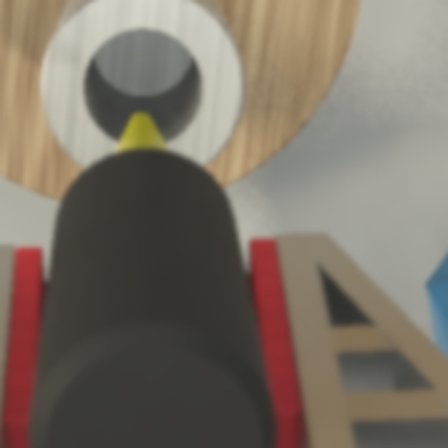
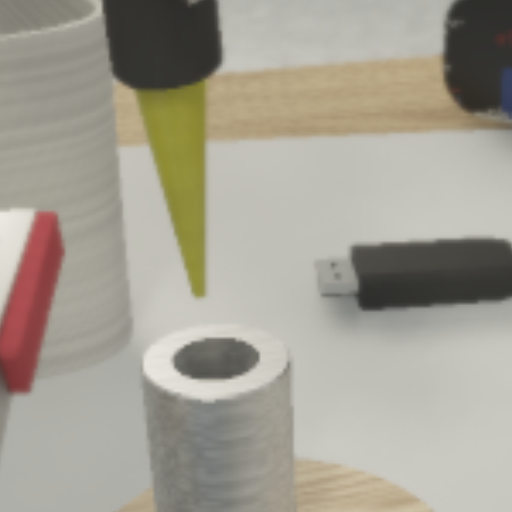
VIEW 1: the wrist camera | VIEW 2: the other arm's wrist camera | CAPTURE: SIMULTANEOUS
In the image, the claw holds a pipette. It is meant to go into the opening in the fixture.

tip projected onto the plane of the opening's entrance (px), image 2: [204, 360]
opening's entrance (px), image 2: [215, 358]
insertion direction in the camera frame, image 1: [-0.02, -0.31, 0.95]
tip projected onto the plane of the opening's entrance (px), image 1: [141, 104]
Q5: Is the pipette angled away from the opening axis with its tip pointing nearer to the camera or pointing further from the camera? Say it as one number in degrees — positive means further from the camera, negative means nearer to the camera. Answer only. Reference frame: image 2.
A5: 2.0
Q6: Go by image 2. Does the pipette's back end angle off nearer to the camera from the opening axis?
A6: yes
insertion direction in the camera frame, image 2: [-0.01, 0.90, 0.43]
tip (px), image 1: [141, 122]
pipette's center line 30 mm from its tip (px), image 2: [170, 83]
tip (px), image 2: [200, 295]
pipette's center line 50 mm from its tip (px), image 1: [148, 326]
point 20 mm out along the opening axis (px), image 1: [143, 126]
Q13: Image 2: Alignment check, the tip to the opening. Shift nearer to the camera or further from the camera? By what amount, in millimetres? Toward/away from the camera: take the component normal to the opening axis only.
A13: further, 0.3 mm
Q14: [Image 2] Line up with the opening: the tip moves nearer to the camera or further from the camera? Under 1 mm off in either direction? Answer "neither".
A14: neither
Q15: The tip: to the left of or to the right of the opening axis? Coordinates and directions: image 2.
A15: left
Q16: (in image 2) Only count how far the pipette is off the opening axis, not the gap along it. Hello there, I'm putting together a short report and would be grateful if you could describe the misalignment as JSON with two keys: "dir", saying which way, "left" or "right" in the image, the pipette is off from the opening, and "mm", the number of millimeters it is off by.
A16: {"dir": "left", "mm": 1.5}
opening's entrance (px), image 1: [143, 88]
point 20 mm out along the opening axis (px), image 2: [207, 224]
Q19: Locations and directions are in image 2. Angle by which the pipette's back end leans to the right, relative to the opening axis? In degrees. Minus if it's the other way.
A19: -4.2
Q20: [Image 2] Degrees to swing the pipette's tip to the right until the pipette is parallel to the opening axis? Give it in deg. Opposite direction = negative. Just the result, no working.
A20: -4.2
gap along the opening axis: 10.0 mm
